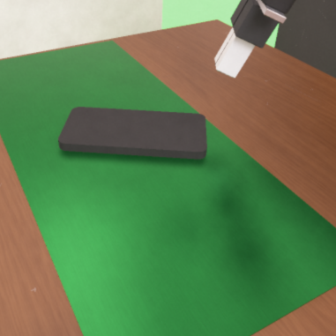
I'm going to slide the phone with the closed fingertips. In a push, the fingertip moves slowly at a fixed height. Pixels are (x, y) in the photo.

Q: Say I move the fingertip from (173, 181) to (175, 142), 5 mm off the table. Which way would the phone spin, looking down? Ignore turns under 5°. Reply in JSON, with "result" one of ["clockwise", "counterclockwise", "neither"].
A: {"result": "counterclockwise"}
